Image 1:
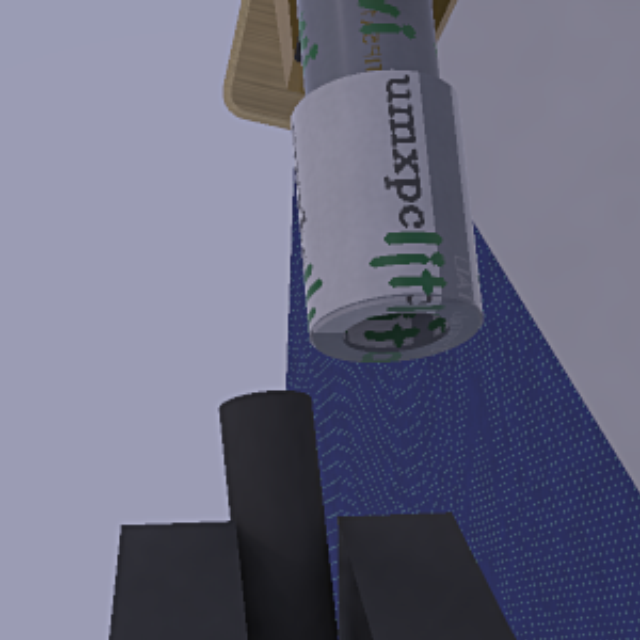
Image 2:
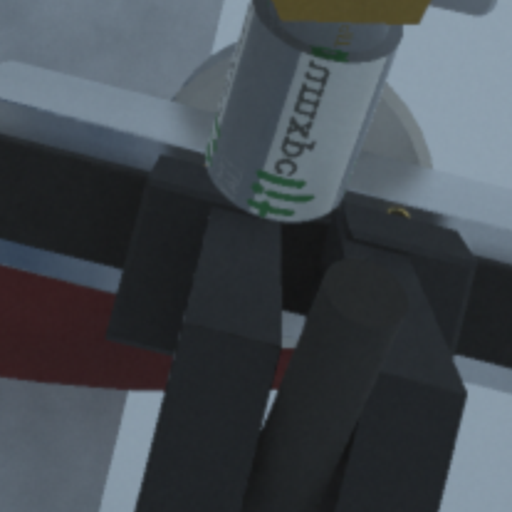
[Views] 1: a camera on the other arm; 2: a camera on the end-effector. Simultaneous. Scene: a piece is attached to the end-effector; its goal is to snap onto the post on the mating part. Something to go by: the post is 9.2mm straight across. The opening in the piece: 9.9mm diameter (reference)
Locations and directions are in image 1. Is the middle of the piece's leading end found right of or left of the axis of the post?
right
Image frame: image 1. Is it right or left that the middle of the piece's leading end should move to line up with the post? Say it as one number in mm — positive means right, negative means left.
-13
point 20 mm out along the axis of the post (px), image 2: (430, 143)
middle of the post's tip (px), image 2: (366, 292)
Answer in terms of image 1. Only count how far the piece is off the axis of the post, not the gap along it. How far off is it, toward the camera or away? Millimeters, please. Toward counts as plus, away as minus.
+10 mm
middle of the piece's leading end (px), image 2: (275, 169)
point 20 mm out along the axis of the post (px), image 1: (244, 211)
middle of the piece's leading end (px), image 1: (396, 333)
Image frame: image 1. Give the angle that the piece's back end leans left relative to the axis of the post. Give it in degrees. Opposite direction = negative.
-1
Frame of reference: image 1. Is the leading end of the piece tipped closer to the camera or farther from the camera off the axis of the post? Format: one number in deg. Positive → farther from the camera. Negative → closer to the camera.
-3
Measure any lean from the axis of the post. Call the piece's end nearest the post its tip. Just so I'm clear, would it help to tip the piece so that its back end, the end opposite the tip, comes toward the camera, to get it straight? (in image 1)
Yes
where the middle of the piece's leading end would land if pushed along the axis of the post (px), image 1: (399, 356)
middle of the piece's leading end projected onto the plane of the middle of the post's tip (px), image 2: (270, 184)
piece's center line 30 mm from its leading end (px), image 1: (367, 37)
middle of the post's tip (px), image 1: (265, 404)
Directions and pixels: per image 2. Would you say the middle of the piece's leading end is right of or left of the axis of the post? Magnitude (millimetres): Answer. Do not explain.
left, 14 mm
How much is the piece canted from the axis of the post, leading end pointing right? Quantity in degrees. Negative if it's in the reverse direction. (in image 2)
1
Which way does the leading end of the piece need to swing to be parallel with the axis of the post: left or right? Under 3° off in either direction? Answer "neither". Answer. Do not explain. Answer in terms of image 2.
neither
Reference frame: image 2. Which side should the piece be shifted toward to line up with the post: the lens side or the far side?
the lens side
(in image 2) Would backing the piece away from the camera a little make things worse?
Yes
